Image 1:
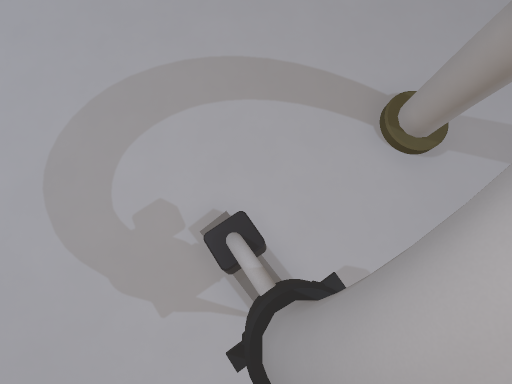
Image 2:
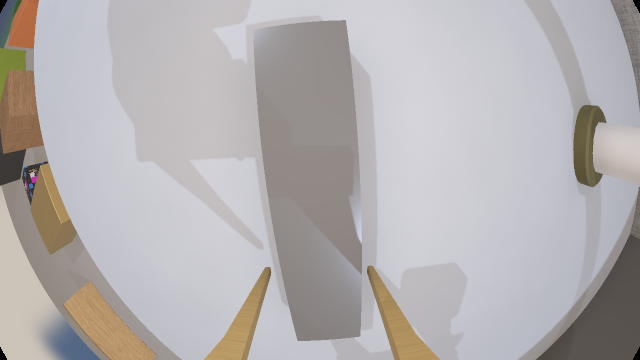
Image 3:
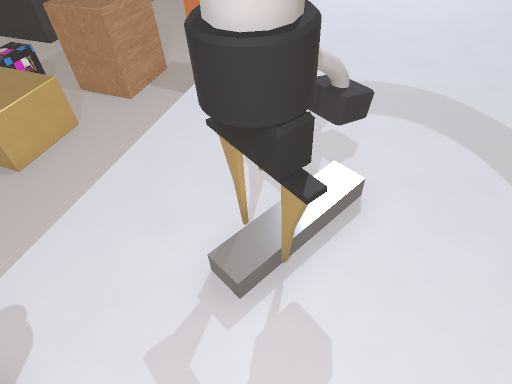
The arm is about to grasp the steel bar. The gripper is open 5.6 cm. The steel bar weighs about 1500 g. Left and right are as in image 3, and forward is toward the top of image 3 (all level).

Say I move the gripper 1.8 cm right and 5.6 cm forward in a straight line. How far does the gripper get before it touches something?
About 1.0 cm
